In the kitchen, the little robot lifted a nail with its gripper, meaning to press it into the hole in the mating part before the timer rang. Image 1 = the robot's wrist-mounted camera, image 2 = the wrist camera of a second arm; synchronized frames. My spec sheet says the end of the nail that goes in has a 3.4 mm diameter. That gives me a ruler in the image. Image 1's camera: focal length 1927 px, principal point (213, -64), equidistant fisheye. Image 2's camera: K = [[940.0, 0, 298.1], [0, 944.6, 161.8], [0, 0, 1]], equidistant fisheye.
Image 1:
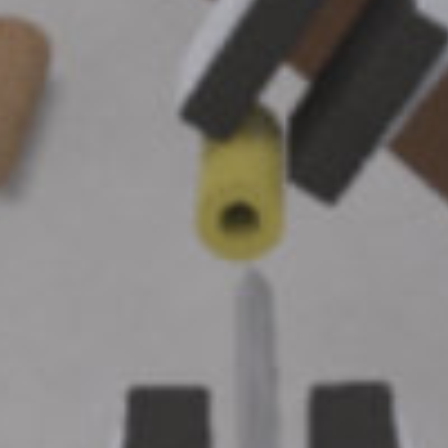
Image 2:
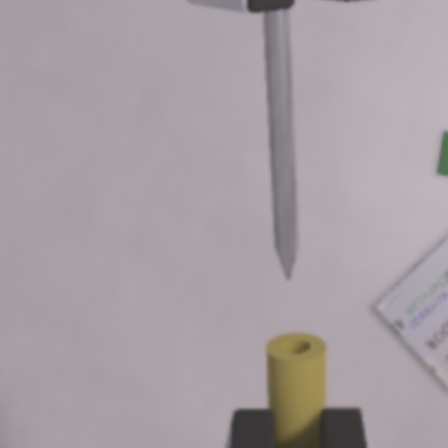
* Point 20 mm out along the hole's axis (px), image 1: (235, 316)
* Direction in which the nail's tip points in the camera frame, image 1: [0.00, -0.29, 0.96]
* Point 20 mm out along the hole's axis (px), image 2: (294, 213)
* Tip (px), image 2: (288, 279)
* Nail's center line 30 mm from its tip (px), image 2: (278, 60)
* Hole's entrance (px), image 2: (296, 346)
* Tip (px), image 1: (252, 267)
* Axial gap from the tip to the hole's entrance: 11 mm
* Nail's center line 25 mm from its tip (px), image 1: (257, 409)
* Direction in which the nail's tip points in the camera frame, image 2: [0.04, 0.96, 0.29]
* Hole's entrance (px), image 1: (239, 221)
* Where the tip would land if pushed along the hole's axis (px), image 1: (253, 218)

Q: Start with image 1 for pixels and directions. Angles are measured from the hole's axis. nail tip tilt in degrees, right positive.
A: -2

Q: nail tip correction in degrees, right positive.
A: 2
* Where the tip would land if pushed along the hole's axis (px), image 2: (289, 350)

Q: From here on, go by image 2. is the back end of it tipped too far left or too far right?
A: left

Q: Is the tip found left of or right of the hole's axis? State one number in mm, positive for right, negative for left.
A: -1

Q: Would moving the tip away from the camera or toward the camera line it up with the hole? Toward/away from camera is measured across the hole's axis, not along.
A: Away

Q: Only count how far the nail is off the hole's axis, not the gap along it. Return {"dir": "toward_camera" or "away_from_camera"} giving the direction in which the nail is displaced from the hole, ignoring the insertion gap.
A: {"dir": "toward_camera"}
